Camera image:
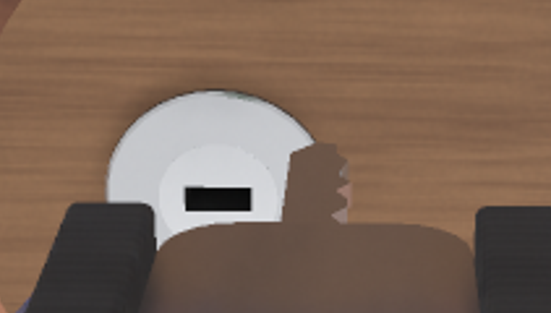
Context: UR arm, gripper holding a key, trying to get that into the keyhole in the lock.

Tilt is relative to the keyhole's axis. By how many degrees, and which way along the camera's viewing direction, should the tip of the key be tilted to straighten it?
2° toward the camera

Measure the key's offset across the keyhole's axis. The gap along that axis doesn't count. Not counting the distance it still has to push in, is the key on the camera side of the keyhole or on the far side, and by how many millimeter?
On the camera side, 10.4 mm.

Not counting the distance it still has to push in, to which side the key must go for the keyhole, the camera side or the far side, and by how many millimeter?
To the far side, 10.4 mm.
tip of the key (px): (325, 154)
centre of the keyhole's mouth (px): (218, 199)
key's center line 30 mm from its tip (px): (315, 275)
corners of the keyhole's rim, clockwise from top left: (184, 186), (251, 187), (252, 211), (184, 210)
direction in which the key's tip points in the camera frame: [-0.03, -0.29, 0.96]
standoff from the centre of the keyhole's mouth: 7.6 mm
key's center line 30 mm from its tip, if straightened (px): (314, 285)
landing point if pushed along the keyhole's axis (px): (328, 127)
